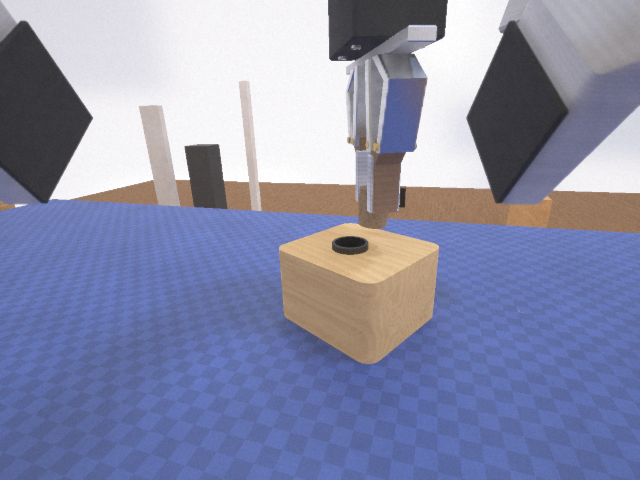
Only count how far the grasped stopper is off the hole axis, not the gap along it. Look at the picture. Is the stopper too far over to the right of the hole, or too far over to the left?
right
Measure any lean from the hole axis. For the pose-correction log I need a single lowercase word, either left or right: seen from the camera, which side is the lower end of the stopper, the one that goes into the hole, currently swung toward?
left
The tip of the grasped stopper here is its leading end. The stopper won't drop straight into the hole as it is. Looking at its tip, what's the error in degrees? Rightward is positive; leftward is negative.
-6°
